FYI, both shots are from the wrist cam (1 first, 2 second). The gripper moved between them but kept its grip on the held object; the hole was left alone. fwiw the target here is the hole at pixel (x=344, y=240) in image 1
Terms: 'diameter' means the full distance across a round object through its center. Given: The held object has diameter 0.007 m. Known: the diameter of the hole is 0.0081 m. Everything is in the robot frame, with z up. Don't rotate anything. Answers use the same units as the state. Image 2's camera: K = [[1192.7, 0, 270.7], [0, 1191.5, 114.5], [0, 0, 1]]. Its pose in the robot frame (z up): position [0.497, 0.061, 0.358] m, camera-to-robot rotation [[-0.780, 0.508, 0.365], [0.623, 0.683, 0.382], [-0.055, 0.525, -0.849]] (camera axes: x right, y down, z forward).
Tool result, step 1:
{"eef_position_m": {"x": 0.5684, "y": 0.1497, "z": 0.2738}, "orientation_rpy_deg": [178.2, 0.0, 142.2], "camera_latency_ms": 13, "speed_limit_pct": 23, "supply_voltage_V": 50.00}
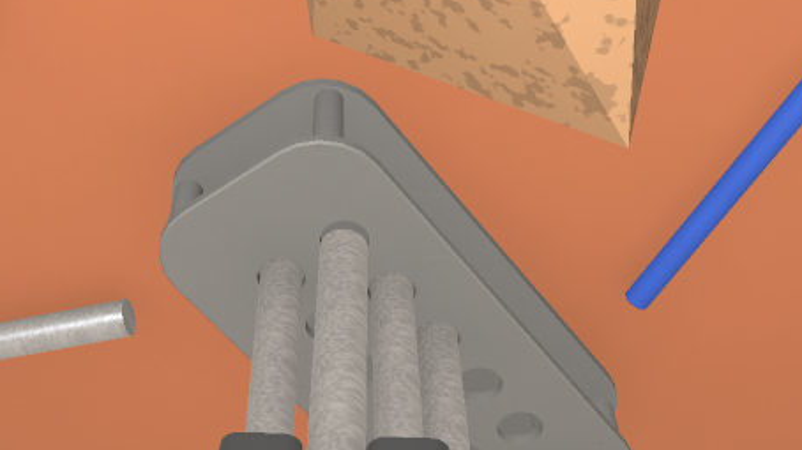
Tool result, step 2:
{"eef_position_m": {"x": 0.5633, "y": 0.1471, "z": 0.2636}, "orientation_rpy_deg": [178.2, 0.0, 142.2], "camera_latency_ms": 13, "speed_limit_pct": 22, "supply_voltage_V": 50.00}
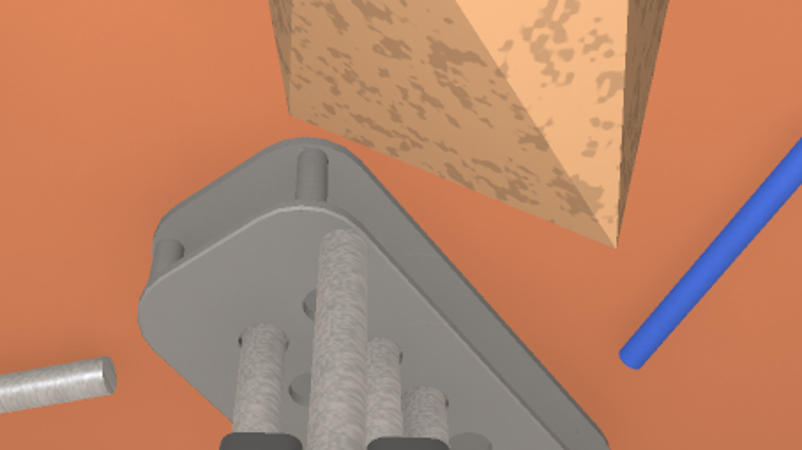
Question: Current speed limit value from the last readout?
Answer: 22%
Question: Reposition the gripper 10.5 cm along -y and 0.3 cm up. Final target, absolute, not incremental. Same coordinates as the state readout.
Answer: {"x": 0.5633, "y": 0.0421, "z": 0.2666}
